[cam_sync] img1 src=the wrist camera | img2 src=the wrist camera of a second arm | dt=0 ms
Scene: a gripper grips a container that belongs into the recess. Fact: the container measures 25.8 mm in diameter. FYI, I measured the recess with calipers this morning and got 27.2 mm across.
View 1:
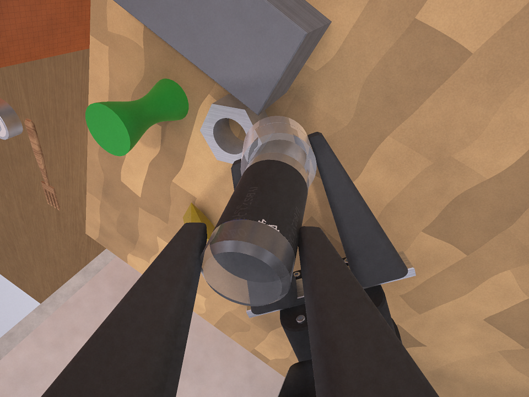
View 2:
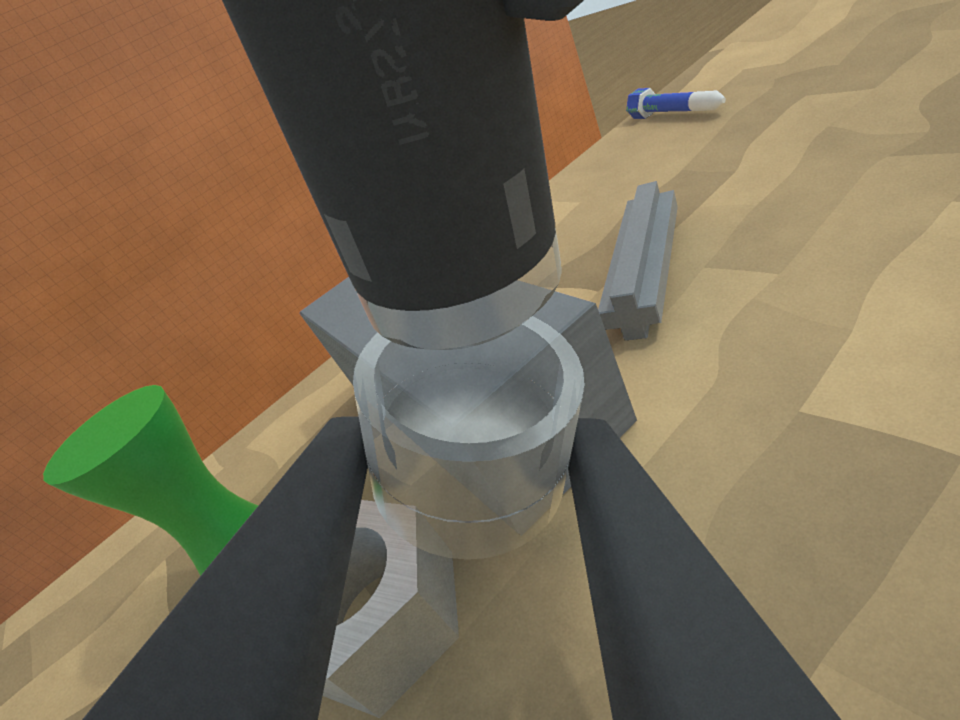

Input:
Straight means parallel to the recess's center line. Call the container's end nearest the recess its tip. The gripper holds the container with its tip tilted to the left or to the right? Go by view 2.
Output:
The tip is tilted to the right.
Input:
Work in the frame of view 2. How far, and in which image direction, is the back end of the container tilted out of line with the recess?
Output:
14° to the left
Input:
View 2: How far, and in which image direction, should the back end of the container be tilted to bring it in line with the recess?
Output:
14° to the right
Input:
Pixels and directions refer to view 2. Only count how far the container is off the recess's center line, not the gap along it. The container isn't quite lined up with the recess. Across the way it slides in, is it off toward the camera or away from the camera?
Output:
away
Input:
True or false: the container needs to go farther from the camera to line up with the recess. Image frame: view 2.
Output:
False
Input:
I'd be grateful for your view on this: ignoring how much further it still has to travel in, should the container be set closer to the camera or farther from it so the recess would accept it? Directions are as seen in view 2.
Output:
closer
